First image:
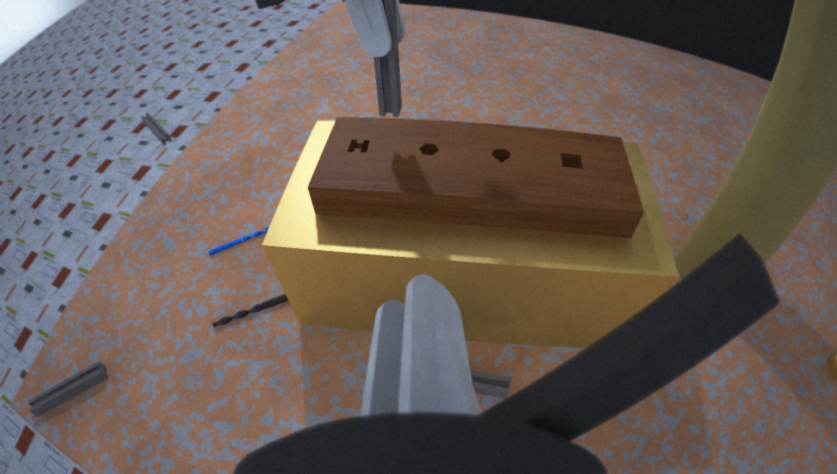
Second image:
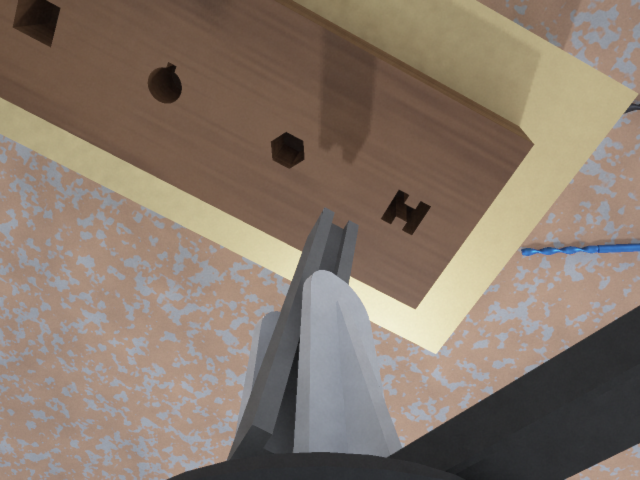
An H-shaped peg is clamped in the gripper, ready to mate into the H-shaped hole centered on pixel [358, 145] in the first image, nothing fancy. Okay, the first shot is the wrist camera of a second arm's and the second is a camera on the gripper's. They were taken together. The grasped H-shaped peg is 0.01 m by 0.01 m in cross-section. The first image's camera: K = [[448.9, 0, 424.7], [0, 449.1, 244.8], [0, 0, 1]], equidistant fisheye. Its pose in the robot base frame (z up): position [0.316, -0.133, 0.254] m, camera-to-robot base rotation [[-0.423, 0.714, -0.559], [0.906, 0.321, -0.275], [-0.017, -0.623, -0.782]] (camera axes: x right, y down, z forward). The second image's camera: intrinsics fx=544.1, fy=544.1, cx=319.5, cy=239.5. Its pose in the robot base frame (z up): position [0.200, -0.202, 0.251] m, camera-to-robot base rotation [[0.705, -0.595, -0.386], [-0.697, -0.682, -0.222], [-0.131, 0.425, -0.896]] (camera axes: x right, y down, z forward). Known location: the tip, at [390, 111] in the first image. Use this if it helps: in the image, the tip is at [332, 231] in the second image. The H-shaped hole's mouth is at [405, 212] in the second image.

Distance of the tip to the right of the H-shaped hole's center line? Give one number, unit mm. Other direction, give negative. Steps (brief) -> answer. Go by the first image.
Tip at [390, 111], H-shaped hole at [358, 145]
Gap along the axis ≈ 18.5 mm
Pushed straight in, it lands at [393, 138]
Its miss has a component of 34.9 px right
Scale that way ≈ 1.84 px/mm
Offset = 34.9 / 1.84 = 19.0 mm
Final answer: 19.0

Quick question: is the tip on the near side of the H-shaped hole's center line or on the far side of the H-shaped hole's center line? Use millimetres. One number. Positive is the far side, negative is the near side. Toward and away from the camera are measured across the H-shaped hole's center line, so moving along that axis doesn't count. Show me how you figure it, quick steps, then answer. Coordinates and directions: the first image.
The first image: tip at [390, 111], H-shaped hole at [358, 145]
The second image: tip at [332, 231], H-shaped hole at [405, 212]
Let g be the gap along the axis, d the offset away from the first image's camera, and s the offset to the right in the first image
s ≈ 19.0 mm
In the first image it looks 15.6 mm out along the axis: 0.79 g + 0.62 d - 0.03 s = 15.6
In the second image it looks 4.2 mm out along the axis: 0.38 g + 0.89 d - 0.27 s = 4.2
Solving: g = 18.4 mm, d = 2.6 mm
Final answer: 2.6

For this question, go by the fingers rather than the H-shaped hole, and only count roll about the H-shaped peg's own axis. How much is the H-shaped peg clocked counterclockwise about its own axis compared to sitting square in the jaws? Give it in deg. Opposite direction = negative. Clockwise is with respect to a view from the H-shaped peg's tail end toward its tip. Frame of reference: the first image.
16

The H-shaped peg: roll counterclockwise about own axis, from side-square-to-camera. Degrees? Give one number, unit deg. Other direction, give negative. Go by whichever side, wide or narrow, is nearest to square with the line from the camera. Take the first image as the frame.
-13
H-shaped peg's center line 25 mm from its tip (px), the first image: [387, 69]
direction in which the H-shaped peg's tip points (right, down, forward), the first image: [0.02, 0.62, 0.78]
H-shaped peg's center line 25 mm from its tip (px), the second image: [320, 278]
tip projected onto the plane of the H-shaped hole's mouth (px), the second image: [339, 205]
